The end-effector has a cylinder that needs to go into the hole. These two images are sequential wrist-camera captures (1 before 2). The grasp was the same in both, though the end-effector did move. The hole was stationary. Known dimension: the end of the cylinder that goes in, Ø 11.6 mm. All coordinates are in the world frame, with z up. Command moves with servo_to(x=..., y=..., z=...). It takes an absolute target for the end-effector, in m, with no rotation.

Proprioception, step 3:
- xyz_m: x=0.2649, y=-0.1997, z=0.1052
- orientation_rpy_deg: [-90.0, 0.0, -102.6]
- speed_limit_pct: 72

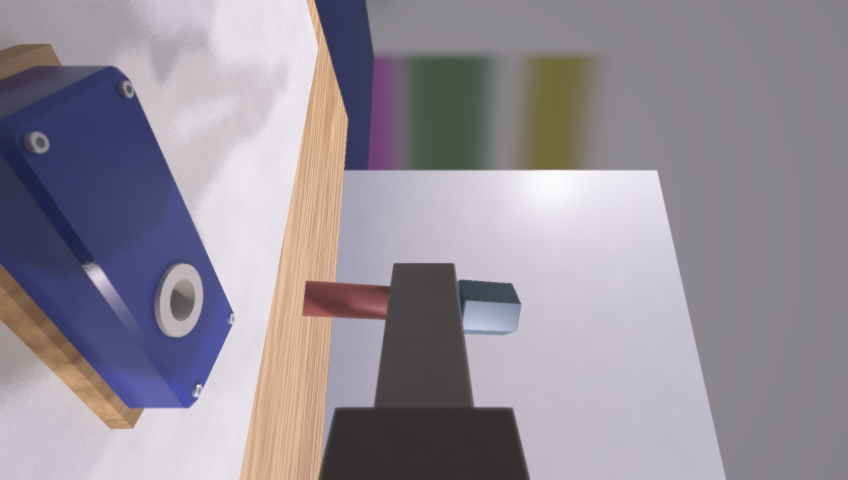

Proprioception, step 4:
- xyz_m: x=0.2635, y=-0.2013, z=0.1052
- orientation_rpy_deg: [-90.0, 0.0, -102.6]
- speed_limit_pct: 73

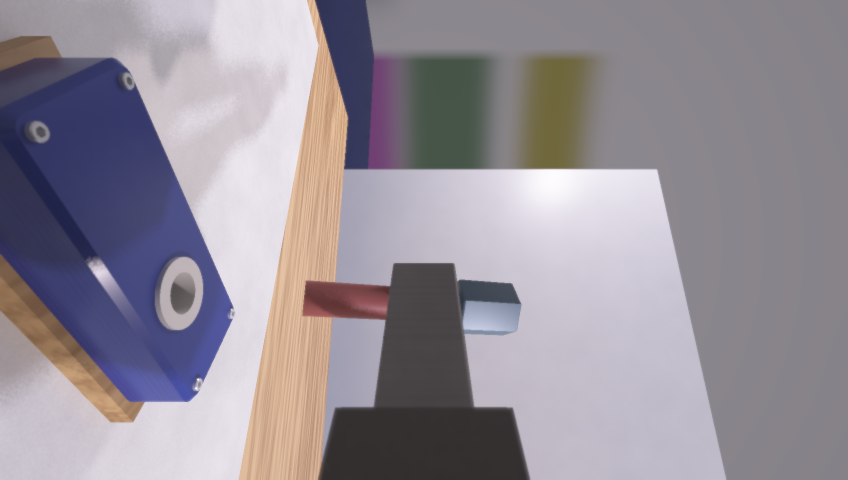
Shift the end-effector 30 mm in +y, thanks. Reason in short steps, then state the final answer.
Now at x=0.2635, y=-0.2013, z=0.1052
Move by x=0.0000, y=0.0300, z=0.0000
x: 0.2635 + 0.0000 = 0.2635
y: -0.2013 + 0.0300 = -0.1713
z: 0.1052 + 0.0000 = 0.1052
Answer: servo_to(x=0.2635, y=-0.1713, z=0.1052)
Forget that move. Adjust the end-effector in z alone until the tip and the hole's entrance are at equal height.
servo_to(x=0.2635, y=-0.2013, z=0.0684)
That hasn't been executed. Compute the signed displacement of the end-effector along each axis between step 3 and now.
x=-0.0014, y=-0.0016, z=0.0000
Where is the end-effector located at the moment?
x=0.2635, y=-0.2013, z=0.1052
